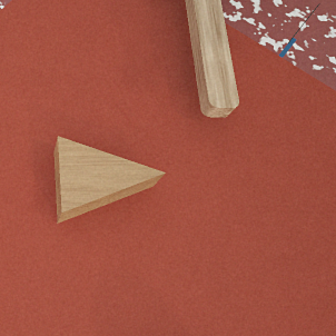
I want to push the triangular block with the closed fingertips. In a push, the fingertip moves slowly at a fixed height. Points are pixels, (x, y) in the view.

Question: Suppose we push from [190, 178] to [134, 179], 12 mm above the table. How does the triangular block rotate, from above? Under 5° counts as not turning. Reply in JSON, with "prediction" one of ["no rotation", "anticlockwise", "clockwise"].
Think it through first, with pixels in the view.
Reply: In the view, it goes mostly left.
The center of mass is at [91, 179].
The push's line passes through the center of mass.
Pushing left, through the center of mass, slides it with almost no turn.
Answer: {"prediction": "no rotation"}
